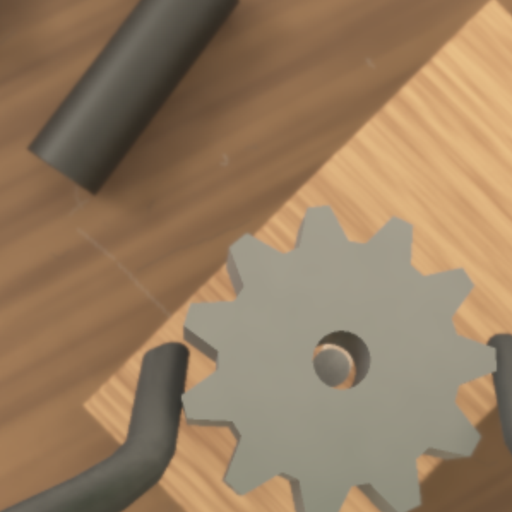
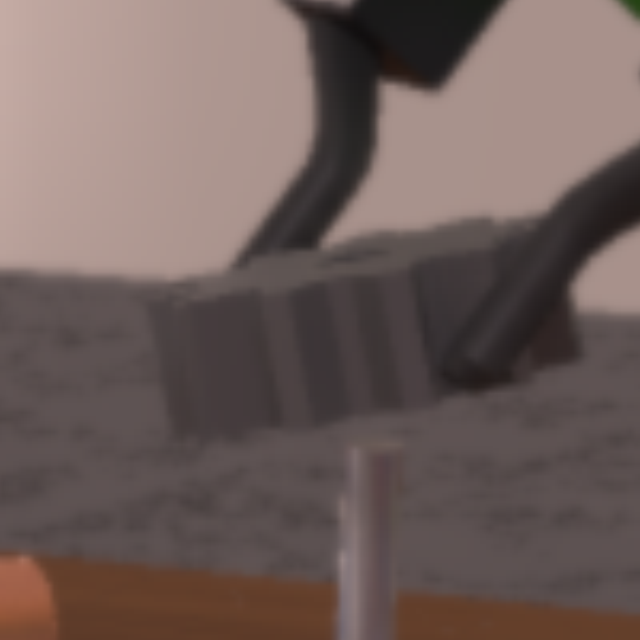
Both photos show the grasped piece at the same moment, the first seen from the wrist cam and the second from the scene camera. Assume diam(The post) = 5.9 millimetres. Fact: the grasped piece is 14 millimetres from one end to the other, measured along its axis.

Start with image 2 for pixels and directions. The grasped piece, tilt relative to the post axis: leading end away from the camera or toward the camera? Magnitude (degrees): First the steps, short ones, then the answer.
If it were straight, the grasped piece would be seen about 79° from end-on
It's seen about 83° from end-on
Its rear end leans 83 - 79 = 4° away from the camera, so its leading end points toward the camera
Final answer: 4° toward
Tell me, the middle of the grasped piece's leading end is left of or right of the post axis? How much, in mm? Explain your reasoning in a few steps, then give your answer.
Leading end at (379, 392), post at (375, 444)
Gap along the axis ≈ 5.5 mm
Pushed straight on, it lands at (376, 444)
Its miss has a component of 0.8 px right
Scale that way ≈ 9.72 px/mm
Offset = 0.8 / 9.72 = 0.1 mm
Final answer: 0.1 mm right
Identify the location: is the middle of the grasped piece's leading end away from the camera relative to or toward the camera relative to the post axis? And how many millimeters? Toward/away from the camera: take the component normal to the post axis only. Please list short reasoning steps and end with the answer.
Leading end at (379, 392), post at (375, 444)
Gap along the axis ≈ 5.5 mm
Pushed straight on, it lands at (376, 444)
Its miss has a component of 0.0 px toward the camera
Scale that way ≈ 1.9 px/mm
Offset = 0.0 / 1.9 = 0.0 mm
Final answer: 0.0 mm
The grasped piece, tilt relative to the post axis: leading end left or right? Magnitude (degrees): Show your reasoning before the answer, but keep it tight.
Leading end at (379, 392)
10 mm back along its center line: (361, 297)
If it were straight, that would be at (384, 296)
The difference has a component of 23.4 px left
At about 9.74 px/mm, that's 23.4 / 9.74 = 2.4 mm
Its rear end leans asin(2.4 / 10) = 14° that way, so its leading end points right
Final answer: 14° right
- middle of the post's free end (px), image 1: (330, 367)
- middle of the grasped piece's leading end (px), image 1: (328, 371)
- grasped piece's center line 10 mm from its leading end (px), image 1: (337, 363)
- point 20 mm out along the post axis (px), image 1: (324, 379)
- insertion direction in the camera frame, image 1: [-0.02, 0.09, 1.00]
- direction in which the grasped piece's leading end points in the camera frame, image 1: [-0.19, 0.27, 0.94]
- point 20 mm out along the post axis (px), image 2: (386, 252)
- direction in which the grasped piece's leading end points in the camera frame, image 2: [0.18, 0.98, 0.07]
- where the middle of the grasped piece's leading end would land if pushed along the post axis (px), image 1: (330, 368)
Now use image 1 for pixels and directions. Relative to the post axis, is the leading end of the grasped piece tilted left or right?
left
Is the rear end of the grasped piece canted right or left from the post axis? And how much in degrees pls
10° right
